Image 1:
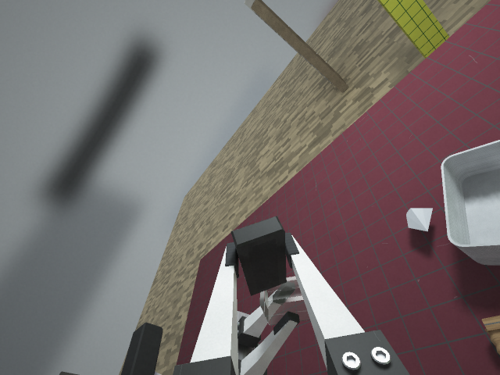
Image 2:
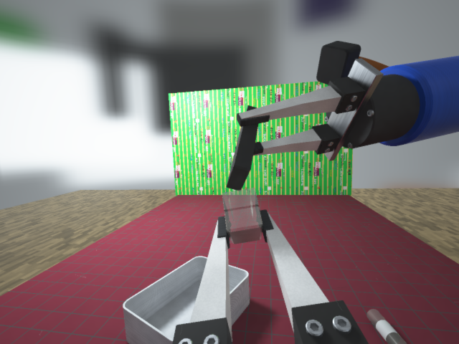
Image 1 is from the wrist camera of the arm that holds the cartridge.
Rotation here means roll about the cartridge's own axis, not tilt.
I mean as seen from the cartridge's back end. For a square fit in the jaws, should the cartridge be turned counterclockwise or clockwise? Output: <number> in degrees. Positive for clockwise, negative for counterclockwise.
11.0
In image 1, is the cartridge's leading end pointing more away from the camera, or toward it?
Away
